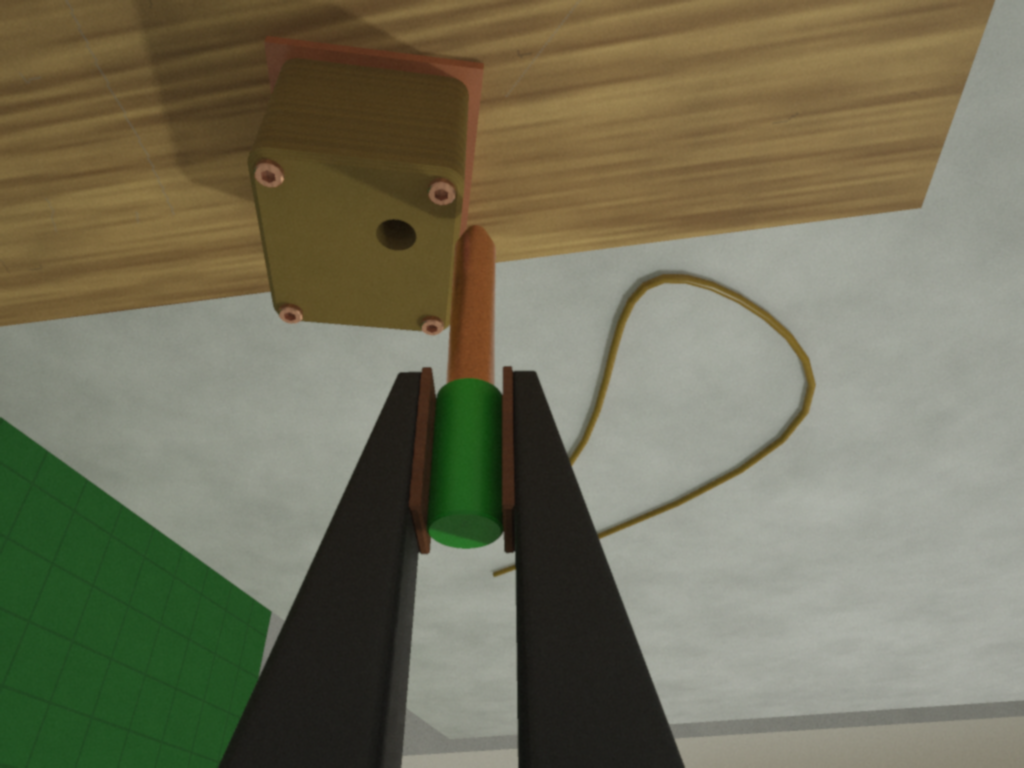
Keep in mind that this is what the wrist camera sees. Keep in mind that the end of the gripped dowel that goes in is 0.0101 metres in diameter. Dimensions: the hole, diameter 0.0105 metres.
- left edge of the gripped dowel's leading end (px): [465, 232]
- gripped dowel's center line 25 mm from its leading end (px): [473, 303]

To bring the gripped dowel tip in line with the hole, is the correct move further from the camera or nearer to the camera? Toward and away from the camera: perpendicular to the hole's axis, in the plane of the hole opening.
further

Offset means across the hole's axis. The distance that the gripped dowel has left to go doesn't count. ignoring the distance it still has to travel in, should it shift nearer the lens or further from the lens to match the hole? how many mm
further from the lens, 8.6 mm

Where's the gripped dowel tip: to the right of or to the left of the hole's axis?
right

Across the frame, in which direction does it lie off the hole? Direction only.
right
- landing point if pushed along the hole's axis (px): [476, 218]
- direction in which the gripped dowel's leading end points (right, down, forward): [-0.01, -0.77, 0.64]
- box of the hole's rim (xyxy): [376, 219, 416, 250]
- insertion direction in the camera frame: [-0.01, -0.79, 0.62]
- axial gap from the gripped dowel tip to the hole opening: 6.1 mm

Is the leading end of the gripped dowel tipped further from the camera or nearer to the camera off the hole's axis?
further
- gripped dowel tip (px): [475, 233]
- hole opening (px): [396, 235]
